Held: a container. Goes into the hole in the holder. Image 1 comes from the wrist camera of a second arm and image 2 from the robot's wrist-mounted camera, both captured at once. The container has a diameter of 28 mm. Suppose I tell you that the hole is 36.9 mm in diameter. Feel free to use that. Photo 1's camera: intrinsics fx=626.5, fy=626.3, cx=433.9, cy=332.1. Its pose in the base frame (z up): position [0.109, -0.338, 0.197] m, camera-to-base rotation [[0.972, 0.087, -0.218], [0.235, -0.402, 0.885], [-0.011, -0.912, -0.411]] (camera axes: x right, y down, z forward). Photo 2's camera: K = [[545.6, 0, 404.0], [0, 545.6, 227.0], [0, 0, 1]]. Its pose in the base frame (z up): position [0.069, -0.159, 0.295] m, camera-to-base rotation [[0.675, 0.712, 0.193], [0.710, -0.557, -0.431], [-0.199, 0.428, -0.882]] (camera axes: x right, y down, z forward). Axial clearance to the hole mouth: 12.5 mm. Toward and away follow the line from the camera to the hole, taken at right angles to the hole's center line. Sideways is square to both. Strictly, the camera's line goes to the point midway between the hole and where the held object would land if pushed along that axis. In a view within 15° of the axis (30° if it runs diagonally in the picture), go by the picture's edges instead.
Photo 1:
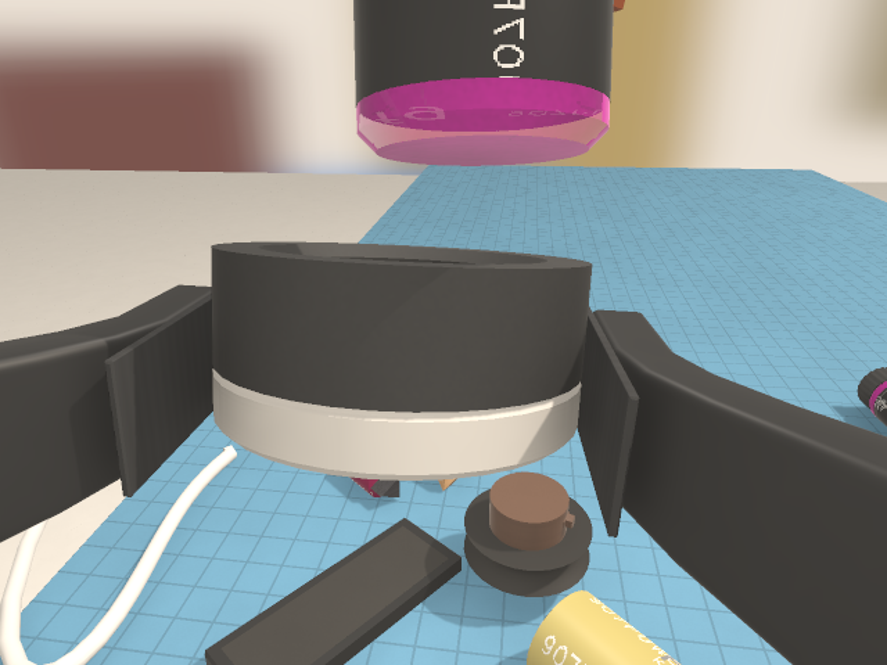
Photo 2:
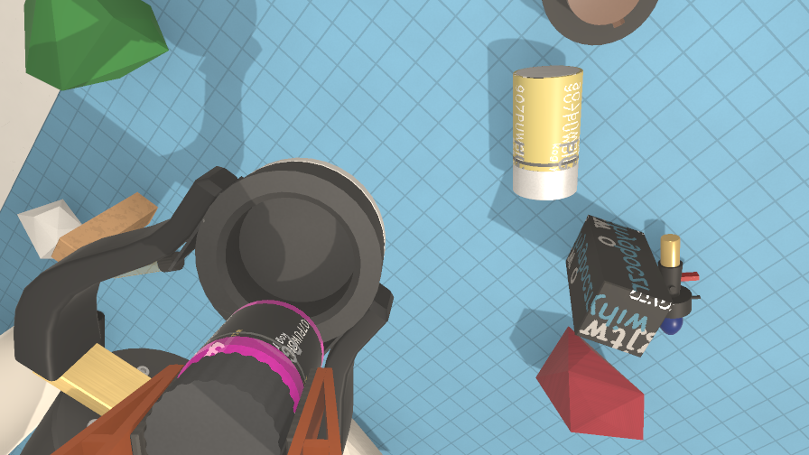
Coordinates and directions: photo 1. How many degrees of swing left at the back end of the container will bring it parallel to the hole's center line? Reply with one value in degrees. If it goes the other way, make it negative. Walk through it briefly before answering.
Leading end at (481, 153)
10 mm back along its center line: (481, 60)
If it were straight, that would be at (486, 59)
The difference has a component of 5.0 px left
At about 8.99 px/mm, that's 5.0 / 8.99 = 0.6 mm
Its back end leans asin(0.6 / 10) = 3° that way, so its leading end points right
Final answer: -3

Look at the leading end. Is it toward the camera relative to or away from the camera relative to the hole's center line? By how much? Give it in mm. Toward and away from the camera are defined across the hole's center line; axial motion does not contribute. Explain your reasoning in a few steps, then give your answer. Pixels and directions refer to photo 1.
Photo 1: leading end at (481, 153), hole at (404, 252)
Photo 2: leading end at (273, 346), hole at (288, 262)
Let g be the gap along the axis, d the offset away from photo 1's camera, and s the offset to the right in photo 1
s ≈ 9.1 mm
In photo 1 it looks 11.6 mm out along the axis: 1.0 g + 0.05 d = 11.6
In photo 2 it looks 21.0 mm out along the axis: 0.4 g - 0.92 d + 0.01 s = 21.0
Solving: g = 12.5 mm, d = -17.3 mm
Final answer: toward, 17.3 mm

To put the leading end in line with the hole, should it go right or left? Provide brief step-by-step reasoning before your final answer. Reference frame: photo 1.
Leading end at (481, 153), hole at (404, 252)
Gap along the axis ≈ 12.5 mm
Pushed straight in, it lands at (474, 263)
Its miss has a component of 69.4 px right
Scale that way ≈ 7.64 px/mm
Offset = 69.4 / 7.64 = 9.1 mm
Final answer: left

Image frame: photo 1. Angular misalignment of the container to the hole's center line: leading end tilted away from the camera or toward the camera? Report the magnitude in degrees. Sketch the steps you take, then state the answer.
Leading end at (481, 153)
10 mm back along its center line: (481, 60)
If it were straight, that would be at (486, 59)
The difference has a component of 0.8 px away from the camera
At about 2.37 px/mm, that's 0.8 / 2.37 = 0.3 mm
Its back end leans asin(0.3 / 10) = 2° that way, so its leading end points toward the camera
Final answer: toward, 2°
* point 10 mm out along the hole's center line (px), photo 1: (407, 181)
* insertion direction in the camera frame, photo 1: [-0.05, 0.98, 0.17]
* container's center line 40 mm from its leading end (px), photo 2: (218, 432)
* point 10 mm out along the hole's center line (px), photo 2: (280, 275)
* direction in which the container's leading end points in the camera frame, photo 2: [0.04, -0.22, 0.98]
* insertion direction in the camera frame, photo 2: [0.01, -0.27, 0.96]
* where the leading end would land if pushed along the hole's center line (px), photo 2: (284, 325)

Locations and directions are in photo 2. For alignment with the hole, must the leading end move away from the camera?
no
